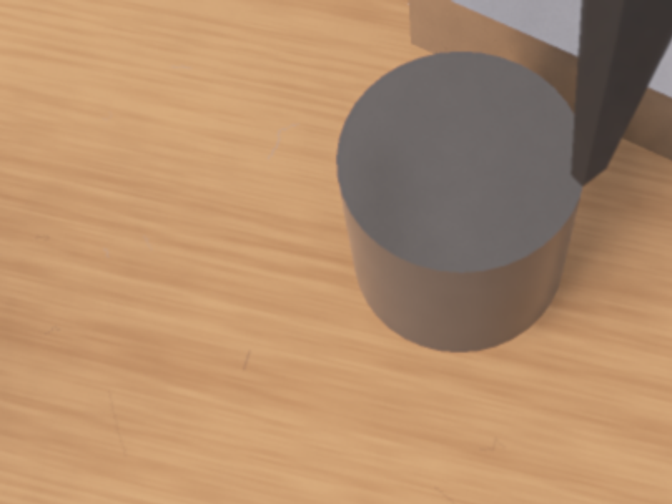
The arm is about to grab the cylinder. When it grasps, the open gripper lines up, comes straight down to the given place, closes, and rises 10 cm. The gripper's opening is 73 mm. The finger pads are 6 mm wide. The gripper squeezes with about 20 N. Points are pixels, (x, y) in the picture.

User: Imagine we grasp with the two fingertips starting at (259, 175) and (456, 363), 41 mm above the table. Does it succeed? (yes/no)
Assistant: no
